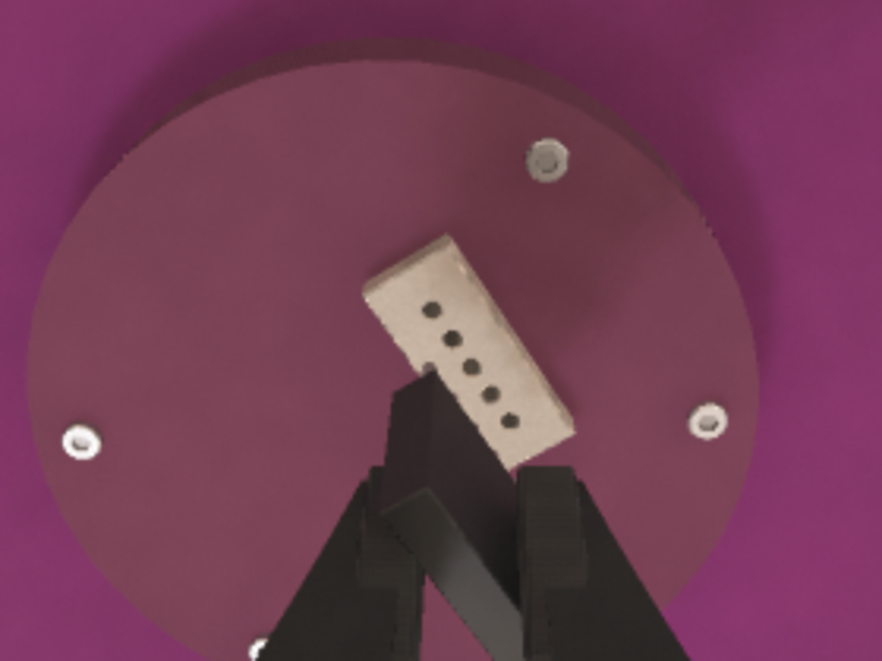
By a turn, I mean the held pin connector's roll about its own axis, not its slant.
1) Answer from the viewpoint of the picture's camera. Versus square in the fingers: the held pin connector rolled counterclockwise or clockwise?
Counterclockwise
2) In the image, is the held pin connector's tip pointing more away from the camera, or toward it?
Away
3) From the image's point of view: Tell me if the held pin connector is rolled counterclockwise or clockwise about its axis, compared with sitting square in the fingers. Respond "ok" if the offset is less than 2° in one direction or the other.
Counterclockwise
